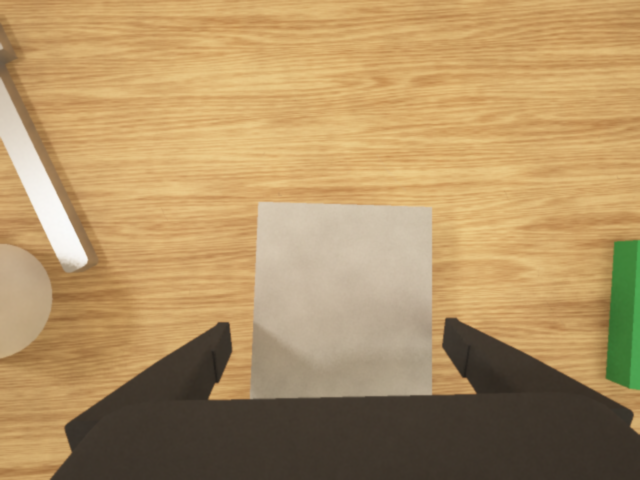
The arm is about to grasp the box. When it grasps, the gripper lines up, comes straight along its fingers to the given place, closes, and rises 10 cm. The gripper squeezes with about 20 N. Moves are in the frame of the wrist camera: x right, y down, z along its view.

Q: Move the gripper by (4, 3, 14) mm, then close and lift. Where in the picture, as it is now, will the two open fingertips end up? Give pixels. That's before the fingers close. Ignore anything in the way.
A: (246, 332) and (439, 328)

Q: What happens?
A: It's held firmly, and lifts cleanly.

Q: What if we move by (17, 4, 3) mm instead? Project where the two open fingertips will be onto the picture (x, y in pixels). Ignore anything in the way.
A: (266, 342) and (474, 338)

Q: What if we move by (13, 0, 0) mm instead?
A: (257, 336) and (468, 332)
